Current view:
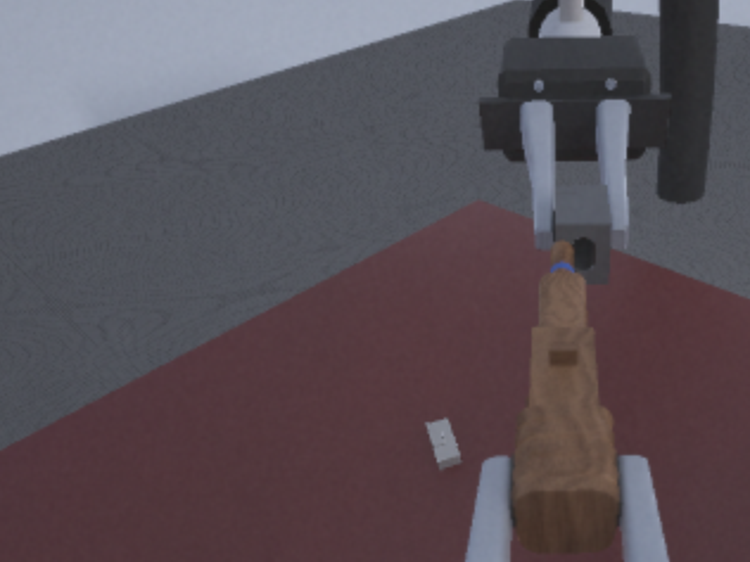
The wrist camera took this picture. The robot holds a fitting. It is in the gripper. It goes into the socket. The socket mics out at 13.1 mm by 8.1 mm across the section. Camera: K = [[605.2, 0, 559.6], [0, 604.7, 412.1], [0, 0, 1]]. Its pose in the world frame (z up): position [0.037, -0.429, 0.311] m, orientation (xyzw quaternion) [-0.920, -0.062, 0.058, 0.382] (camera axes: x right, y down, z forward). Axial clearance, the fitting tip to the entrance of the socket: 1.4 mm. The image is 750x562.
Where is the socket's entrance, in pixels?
x=582, y=255
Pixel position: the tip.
x=561, y=256
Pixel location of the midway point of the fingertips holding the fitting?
x=565, y=466
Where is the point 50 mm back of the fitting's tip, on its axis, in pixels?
x=563, y=350
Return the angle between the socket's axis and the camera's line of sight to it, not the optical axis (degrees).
32.1 degrees
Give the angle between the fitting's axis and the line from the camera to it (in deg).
32.1 degrees
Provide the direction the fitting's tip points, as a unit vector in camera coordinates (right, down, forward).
[-0.01, -0.73, 0.69]
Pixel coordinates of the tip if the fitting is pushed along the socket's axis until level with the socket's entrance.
x=561, y=254
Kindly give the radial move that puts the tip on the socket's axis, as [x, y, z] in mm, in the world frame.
[7.3, 1.2, -1.0]
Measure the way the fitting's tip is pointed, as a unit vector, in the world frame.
[-0.16, 0.99, 0.03]
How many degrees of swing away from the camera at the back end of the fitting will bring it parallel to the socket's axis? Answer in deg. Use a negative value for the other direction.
0.0
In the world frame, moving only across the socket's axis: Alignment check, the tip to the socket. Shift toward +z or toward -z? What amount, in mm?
-z, 1 mm
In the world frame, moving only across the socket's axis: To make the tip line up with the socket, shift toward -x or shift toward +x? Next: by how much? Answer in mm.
+x, 7 mm
